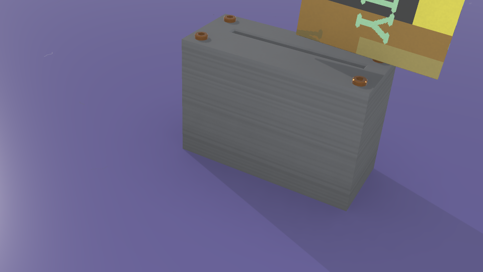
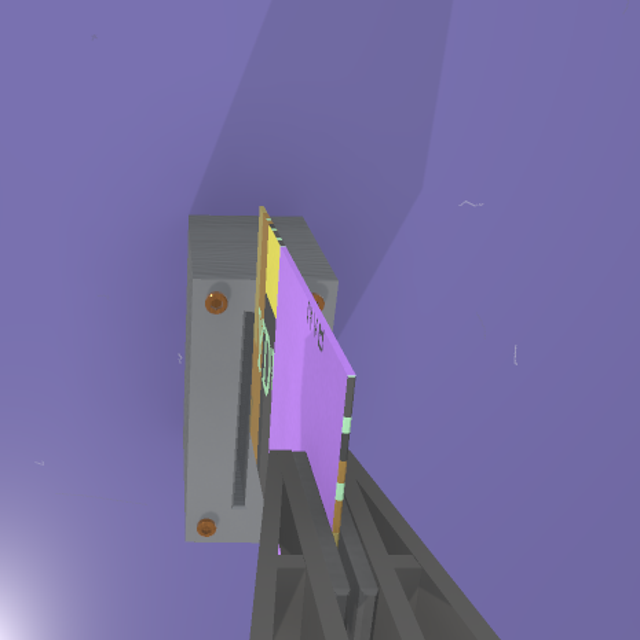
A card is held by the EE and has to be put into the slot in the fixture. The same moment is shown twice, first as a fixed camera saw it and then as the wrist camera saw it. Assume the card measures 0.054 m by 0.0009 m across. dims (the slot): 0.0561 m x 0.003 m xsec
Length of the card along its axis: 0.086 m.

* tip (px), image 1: (363, 55)
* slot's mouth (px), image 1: (295, 47)
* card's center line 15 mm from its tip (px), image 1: (373, 17)
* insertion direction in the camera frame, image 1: [-0.05, 0.84, 0.54]
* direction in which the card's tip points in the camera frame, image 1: [-0.10, 0.82, 0.56]
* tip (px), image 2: (256, 324)
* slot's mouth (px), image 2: (245, 416)
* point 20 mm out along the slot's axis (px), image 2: (253, 463)
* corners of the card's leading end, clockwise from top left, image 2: (259, 212), (263, 212), (253, 423), (249, 423)
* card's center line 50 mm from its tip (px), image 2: (287, 432)
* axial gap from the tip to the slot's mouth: 4.2 mm
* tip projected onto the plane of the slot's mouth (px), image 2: (254, 316)
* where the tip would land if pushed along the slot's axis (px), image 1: (361, 66)
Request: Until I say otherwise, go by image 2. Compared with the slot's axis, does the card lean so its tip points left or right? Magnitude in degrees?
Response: left, 1°
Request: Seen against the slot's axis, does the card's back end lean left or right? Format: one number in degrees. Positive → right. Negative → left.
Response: 1
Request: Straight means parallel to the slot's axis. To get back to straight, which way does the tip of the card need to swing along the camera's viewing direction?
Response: Toward the camera
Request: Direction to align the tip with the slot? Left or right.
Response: left
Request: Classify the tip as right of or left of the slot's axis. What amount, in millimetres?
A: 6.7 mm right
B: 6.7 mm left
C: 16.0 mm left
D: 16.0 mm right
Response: A
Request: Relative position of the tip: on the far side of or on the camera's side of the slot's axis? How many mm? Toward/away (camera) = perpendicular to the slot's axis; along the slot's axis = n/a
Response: camera's side, 26.2 mm
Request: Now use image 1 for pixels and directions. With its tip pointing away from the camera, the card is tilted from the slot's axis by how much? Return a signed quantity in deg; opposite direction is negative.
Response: 1
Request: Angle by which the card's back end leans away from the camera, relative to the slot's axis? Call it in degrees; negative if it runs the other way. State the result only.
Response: -1
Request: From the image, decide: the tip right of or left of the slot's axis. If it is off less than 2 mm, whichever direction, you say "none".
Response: right
